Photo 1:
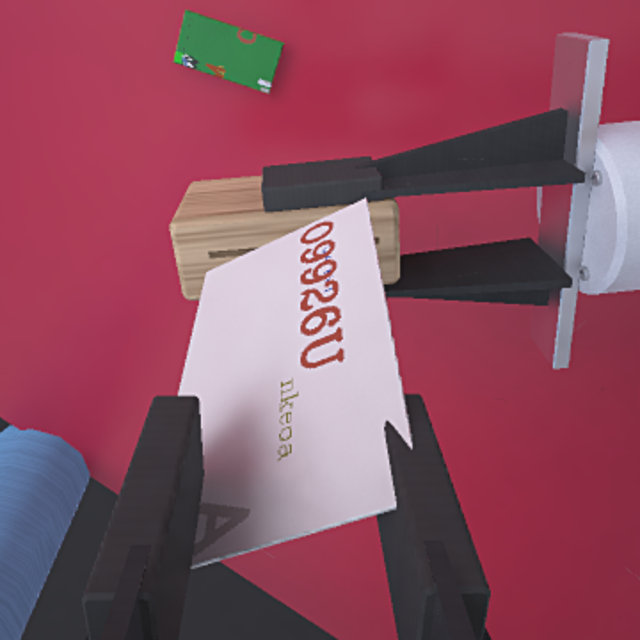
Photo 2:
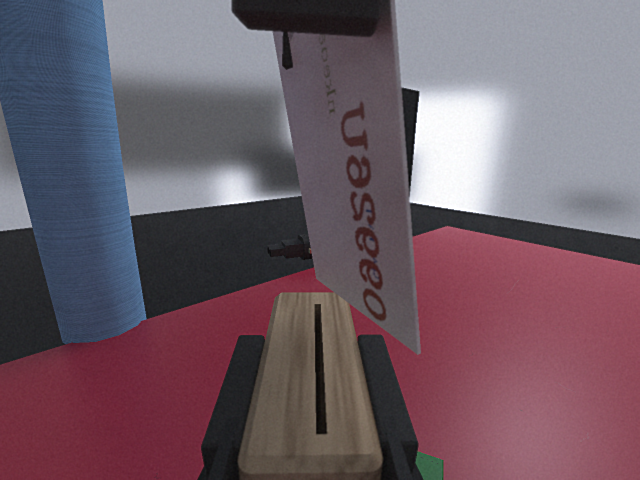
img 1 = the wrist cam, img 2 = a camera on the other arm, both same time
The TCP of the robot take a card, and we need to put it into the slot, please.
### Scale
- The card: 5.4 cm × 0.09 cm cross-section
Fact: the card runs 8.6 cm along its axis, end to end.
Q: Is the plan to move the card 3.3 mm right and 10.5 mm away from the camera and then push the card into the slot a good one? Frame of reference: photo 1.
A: Not yet. Swing the card's back end 9.9° towards the camera, pivoting on its leading end. Twist it 24.5° clockwise, as seen from its back end. Then make that move, and push it straight in.
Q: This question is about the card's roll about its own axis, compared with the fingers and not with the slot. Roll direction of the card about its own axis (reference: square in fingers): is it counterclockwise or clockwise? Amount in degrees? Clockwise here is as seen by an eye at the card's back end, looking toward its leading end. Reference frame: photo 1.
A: Counterclockwise, 30.2°
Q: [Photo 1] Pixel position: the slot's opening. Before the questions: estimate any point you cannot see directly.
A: (293, 247)
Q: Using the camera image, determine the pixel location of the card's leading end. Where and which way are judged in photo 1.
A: (283, 237)
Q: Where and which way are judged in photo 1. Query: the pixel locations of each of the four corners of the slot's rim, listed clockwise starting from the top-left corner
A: (208, 251), (379, 237), (379, 244), (209, 258)
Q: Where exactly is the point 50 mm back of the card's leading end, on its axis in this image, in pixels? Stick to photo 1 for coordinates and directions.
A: (276, 371)
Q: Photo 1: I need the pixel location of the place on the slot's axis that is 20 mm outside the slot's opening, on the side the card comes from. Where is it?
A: (294, 278)
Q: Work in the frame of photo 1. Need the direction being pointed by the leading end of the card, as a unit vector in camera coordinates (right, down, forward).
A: [0.00, -0.54, 0.84]
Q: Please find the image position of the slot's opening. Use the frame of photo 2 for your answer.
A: (319, 351)
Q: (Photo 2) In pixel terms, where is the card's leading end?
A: (355, 307)
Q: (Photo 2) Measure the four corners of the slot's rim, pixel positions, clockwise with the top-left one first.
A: (314, 304), (320, 304), (327, 434), (316, 434)
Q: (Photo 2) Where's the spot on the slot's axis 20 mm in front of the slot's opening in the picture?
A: (319, 293)
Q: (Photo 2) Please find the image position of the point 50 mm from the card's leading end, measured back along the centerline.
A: (330, 132)
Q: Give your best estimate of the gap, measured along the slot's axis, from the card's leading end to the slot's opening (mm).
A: 14.1 mm
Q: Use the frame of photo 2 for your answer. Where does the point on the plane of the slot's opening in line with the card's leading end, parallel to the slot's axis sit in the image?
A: (353, 346)
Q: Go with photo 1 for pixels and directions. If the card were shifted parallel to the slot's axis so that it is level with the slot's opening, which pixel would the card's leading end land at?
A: (283, 218)
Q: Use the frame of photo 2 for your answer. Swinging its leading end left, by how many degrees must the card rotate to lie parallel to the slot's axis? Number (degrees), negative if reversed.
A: 9.9
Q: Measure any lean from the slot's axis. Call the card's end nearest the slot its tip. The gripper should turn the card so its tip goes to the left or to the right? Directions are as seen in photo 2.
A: So the tip goes to the left.
